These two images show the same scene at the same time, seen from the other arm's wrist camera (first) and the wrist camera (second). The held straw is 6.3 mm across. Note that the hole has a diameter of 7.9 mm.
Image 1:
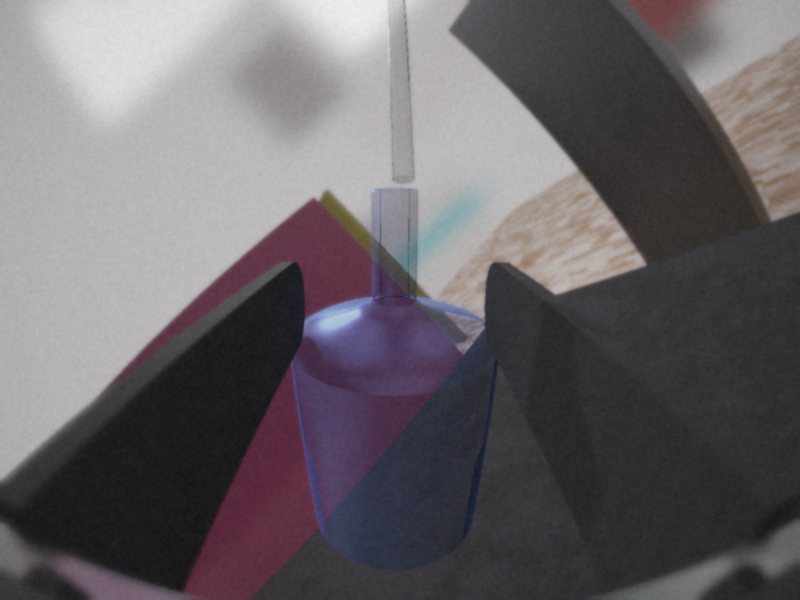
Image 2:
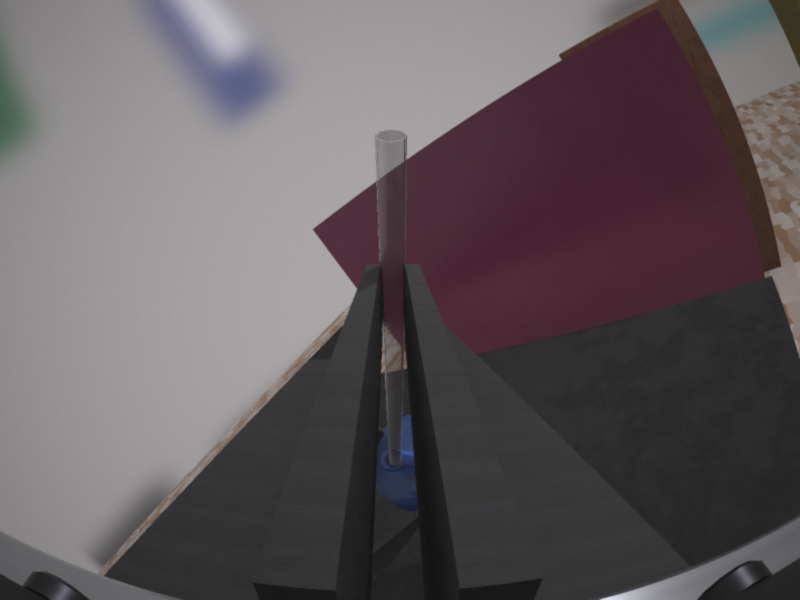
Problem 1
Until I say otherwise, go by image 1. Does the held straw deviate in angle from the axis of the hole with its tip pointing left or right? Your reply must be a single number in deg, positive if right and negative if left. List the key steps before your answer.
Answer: Tip at [403, 179]
50 mm back along its center line: [398, 42]
If it were straight, that would be at [403, 3]
The difference has a component of 5.0 px left
At about 3.41 px/mm, that's 5.0 / 3.41 = 1.5 mm
Its tail end leans asin(1.5 / 50) = 2° that way, so its tip points right
Answer: 2
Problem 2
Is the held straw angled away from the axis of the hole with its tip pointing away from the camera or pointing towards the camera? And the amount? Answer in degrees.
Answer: towards, 27°
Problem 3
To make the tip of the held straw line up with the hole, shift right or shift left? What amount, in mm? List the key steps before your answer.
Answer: Tip at [403, 179], hole at [394, 189]
Gap along the axis ≈ 2.5 mm
Pushed straight in, it lands at [403, 188]
Its miss has a component of 8.6 px right
Scale that way ≈ 3.73 px/mm
Offset = 8.6 / 3.73 = 2.3 mm
Answer: left, 2.3 mm
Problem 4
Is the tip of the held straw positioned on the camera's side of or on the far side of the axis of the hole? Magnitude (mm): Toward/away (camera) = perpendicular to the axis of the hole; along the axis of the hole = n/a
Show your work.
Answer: Image 1: tip at [403, 179], hole at [394, 189]
Image 2: tip at [395, 460], hole at [391, 460]
Let g be the gap along the axis, d the offset away from image 1's camera, and s the offset to the right in image 1
s ≈ 2.3 mm
In image 1 it looks 2.7 mm out along the axis: 1.0 g + 0.08 d = 2.7
In image 2 it looks 0.0 mm across the axis (down is positive): -0.73 d + 0.68 s = 0.0
Solving: g = 2.5 mm, d = 2.1 mm
Answer: far side, 2.1 mm
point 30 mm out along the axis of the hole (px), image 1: [394, 78]
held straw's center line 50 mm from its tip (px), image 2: [394, 417]
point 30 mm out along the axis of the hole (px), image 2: [367, 457]
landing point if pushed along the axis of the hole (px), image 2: [397, 460]
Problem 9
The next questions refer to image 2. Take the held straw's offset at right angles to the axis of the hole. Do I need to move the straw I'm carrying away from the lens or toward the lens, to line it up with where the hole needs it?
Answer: I need to move it away from the lens.
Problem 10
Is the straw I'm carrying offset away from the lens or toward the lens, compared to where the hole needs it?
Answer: It's offset toward the lens.
